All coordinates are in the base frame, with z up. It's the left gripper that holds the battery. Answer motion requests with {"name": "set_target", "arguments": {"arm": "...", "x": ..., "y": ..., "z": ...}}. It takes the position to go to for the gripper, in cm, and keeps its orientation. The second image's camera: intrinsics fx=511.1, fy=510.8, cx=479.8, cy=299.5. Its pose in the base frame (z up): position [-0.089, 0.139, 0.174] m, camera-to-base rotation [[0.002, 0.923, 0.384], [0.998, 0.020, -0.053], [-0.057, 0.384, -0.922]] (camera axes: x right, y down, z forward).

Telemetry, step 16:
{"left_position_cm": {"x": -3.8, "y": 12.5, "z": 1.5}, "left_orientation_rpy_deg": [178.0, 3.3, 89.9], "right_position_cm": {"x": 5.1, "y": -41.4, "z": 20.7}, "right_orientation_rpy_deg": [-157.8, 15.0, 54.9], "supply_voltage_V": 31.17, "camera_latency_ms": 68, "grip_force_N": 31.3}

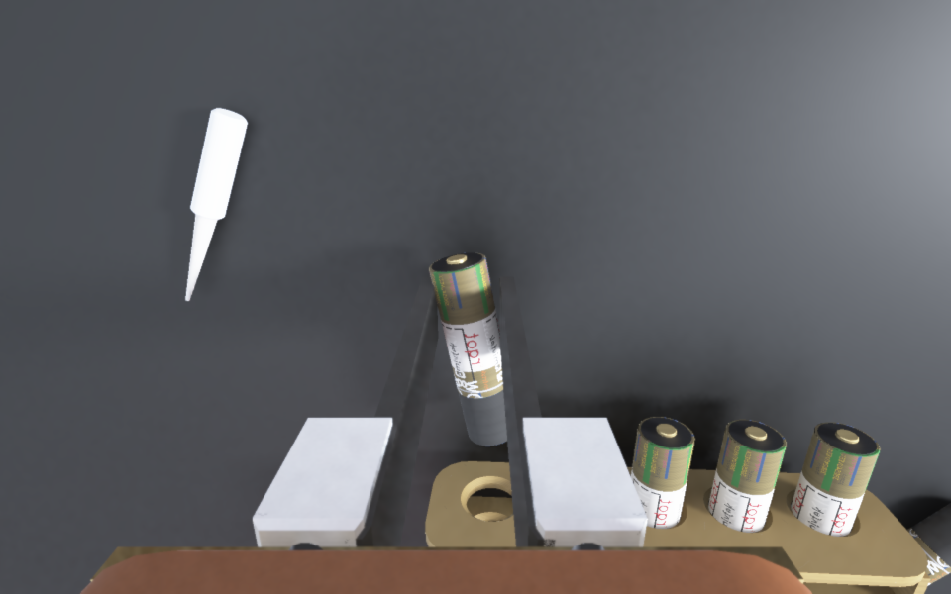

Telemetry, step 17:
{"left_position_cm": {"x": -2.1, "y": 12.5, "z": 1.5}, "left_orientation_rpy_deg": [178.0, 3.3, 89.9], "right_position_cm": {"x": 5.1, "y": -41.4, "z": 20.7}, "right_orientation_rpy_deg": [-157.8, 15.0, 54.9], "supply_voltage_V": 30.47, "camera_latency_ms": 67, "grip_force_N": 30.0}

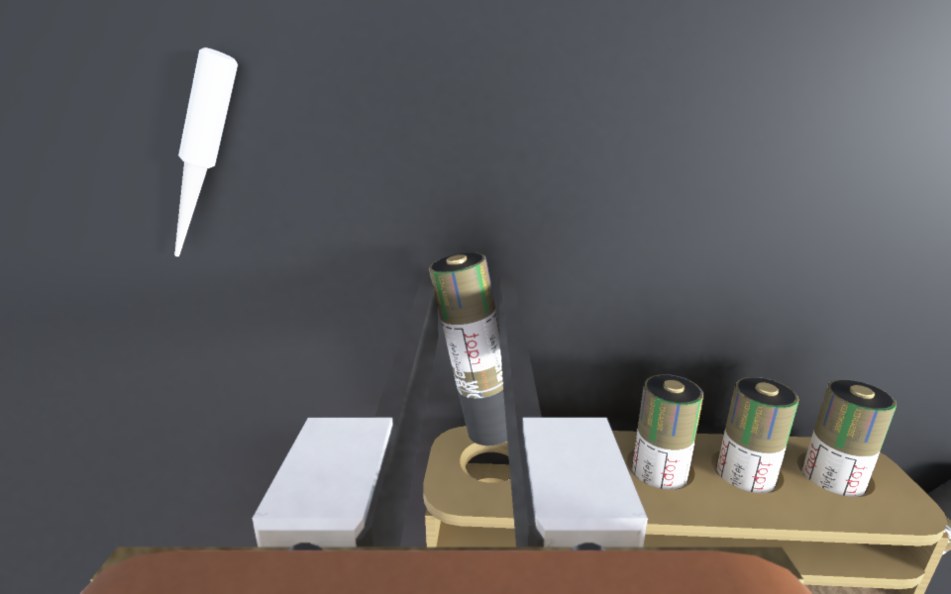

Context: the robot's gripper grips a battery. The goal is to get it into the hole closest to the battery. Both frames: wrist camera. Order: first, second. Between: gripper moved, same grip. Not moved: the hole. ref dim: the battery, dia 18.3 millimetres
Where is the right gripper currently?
{"x": 5.1, "y": -41.4, "z": 20.7}
